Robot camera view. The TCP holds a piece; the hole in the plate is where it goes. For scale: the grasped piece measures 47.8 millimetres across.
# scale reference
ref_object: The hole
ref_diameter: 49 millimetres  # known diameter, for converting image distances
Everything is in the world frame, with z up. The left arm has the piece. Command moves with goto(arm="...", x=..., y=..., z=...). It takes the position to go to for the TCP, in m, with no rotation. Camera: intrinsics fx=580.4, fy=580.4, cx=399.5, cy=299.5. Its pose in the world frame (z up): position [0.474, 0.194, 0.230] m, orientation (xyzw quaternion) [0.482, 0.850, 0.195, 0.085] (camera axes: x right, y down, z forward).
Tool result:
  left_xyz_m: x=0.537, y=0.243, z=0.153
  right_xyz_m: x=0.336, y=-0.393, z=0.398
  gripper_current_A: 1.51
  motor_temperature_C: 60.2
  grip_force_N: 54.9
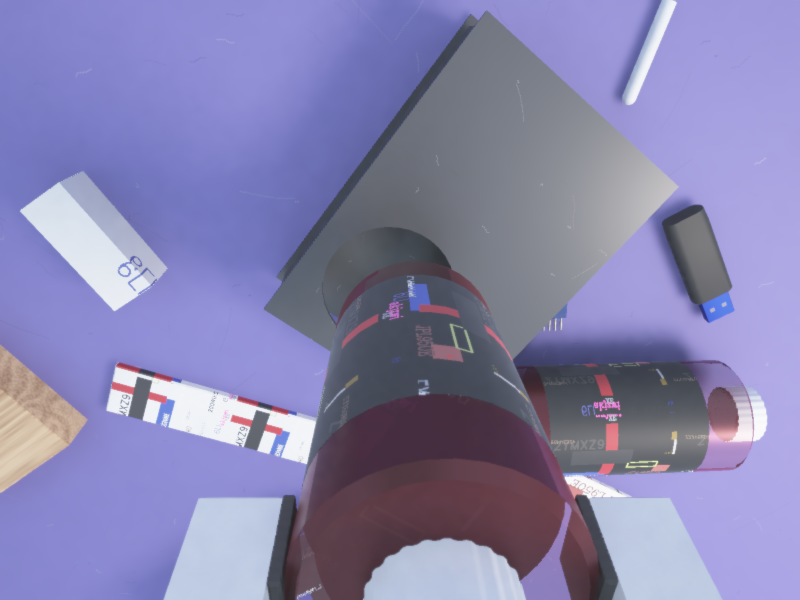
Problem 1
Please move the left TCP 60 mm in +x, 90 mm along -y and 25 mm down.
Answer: goto(arm="left", x=0.597, y=0.153, z=0.128)
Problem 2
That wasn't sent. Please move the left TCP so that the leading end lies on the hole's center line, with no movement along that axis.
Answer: goto(arm="left", x=0.542, y=0.238, z=0.153)
